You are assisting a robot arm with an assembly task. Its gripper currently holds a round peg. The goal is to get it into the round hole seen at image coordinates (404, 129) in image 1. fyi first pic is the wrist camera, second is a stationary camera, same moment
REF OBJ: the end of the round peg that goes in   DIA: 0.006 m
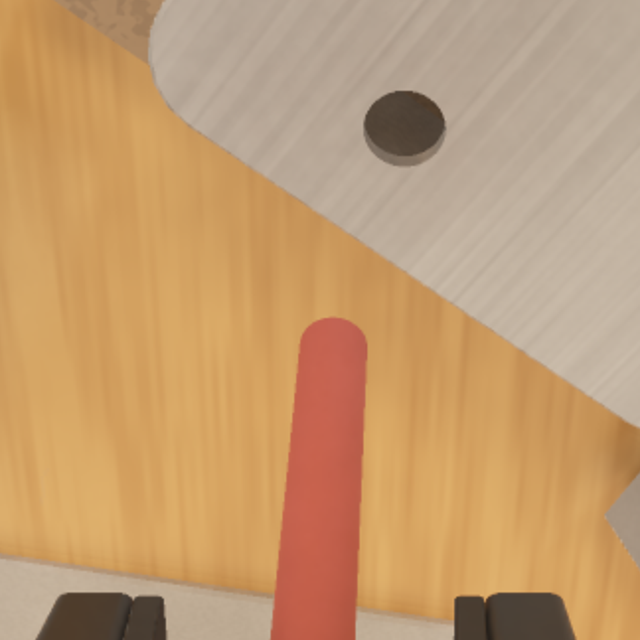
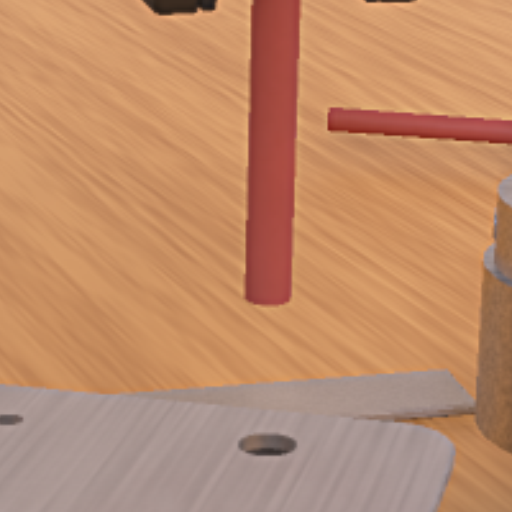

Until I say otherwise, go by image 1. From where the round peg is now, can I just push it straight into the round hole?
No. Move the round peg 5.5 mm right and 14.2 mm toward the camera. Then slide it straight in.
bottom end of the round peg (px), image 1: (333, 346)
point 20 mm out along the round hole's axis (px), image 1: (402, 241)
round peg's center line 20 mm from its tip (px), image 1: (324, 479)
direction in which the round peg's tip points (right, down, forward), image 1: [0.00, -0.61, 0.79]
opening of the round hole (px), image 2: (267, 444)
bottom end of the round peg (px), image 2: (267, 297)
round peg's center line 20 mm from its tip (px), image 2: (272, 151)
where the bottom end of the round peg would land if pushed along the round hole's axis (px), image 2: (266, 400)
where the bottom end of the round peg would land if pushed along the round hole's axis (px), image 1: (339, 262)

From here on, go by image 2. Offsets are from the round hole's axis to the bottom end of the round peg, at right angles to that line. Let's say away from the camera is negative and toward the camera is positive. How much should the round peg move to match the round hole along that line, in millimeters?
+15.2 mm

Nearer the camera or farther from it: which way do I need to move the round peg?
Nearer the camera.
